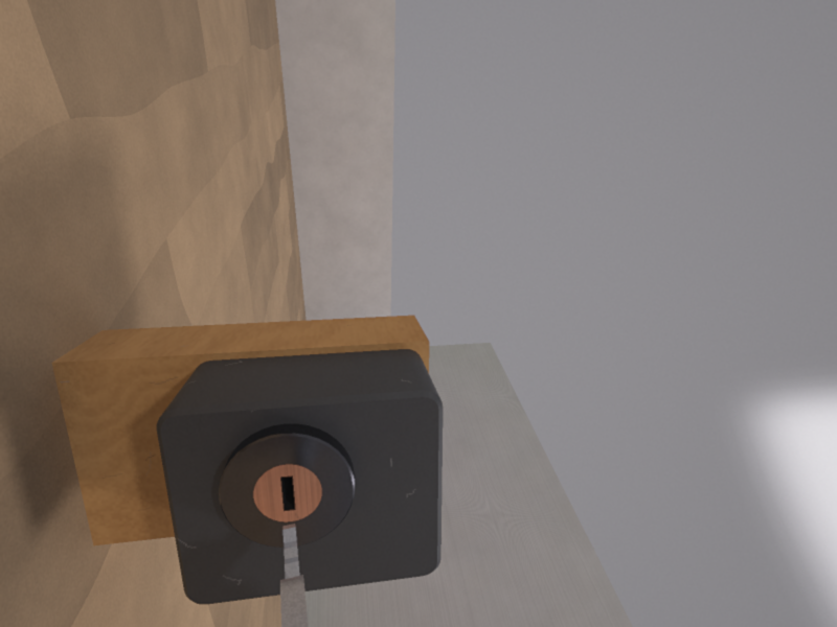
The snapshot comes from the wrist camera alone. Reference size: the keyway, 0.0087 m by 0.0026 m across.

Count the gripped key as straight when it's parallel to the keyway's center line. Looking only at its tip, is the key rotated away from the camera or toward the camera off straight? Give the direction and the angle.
Away from the camera, 2°
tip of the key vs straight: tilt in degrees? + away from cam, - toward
+2°
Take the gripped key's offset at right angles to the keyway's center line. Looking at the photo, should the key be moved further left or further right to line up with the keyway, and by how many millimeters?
Further left, 1 mm
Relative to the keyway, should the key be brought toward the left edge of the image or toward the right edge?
It should be brought toward the left edge.
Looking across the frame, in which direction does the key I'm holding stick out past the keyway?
To the right.
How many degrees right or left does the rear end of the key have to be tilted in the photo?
8° left.
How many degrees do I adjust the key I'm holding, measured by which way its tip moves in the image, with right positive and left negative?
8°
